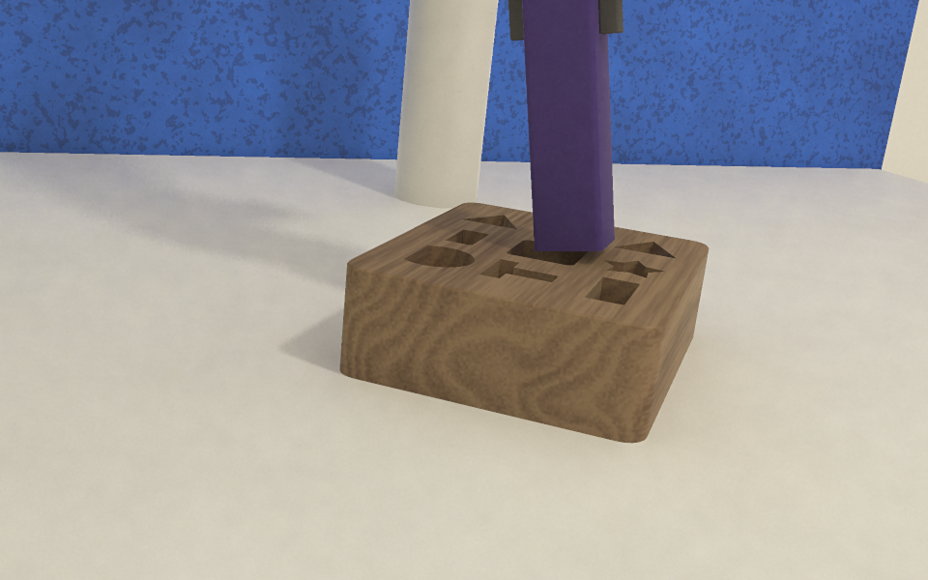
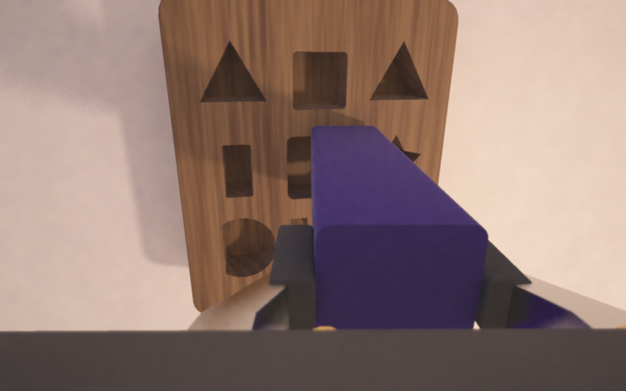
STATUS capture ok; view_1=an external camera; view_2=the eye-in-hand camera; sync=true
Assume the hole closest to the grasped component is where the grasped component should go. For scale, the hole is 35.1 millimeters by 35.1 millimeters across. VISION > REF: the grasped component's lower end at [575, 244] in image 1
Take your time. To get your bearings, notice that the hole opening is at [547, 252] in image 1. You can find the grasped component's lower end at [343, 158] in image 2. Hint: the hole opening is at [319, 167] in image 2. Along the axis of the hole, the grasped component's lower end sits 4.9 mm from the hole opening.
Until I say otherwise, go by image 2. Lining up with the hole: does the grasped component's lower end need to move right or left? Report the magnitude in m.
0.0124 m left

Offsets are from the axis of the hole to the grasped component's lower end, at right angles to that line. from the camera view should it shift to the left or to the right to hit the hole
to the left

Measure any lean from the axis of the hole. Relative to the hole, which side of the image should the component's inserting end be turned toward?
Left

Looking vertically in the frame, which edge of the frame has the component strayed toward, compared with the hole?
The top edge

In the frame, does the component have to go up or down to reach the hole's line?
It has to go down in the frame.

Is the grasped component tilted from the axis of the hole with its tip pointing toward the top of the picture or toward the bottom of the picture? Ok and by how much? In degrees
1 deg down
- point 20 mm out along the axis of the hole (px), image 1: [552, 214]
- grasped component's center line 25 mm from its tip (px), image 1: [573, 196]
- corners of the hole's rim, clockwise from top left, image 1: [504, 253], [524, 239], [588, 251], [572, 266]
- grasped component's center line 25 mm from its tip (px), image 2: [348, 170]
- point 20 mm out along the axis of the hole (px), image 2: [327, 178]
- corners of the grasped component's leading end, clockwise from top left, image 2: [311, 125], [378, 125], [374, 189], [311, 189]
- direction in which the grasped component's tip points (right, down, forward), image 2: [-0.01, -0.32, 0.95]
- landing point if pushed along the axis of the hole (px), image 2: [341, 156]
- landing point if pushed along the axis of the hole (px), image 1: [573, 254]
